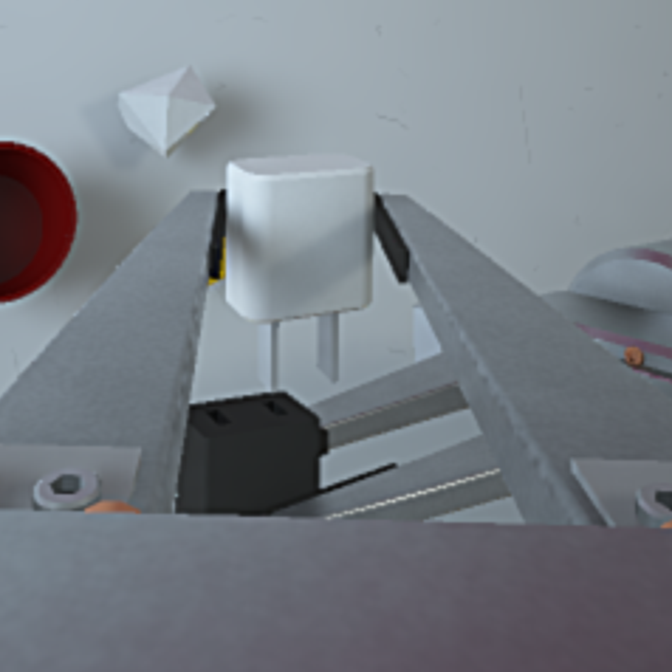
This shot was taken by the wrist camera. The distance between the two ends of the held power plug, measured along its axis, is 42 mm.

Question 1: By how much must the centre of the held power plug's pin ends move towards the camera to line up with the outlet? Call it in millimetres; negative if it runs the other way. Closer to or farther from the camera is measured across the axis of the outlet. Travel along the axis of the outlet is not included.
-12
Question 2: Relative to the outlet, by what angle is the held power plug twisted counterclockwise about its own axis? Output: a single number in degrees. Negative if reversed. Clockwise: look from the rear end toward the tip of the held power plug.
-2
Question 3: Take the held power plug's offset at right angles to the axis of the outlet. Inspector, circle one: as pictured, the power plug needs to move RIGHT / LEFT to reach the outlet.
Left
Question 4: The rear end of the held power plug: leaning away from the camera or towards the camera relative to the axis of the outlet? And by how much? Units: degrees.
towards, 7°
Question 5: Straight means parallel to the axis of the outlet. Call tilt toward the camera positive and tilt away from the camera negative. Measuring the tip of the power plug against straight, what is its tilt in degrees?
-7°
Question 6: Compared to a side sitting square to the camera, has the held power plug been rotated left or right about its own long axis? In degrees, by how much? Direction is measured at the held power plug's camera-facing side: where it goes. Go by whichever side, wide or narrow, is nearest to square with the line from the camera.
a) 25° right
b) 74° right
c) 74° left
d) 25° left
a
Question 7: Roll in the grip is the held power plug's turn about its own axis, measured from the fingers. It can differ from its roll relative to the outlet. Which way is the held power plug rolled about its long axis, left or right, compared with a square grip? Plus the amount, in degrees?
right, 22°
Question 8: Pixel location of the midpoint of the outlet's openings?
[247, 412]
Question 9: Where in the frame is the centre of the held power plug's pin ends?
[298, 381]
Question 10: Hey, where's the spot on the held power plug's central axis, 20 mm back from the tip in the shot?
[299, 276]
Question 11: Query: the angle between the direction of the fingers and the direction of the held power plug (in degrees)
90°
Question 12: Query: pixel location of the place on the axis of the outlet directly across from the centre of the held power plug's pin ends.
[247, 359]
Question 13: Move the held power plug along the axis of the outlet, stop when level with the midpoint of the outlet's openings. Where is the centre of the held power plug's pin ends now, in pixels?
[298, 438]
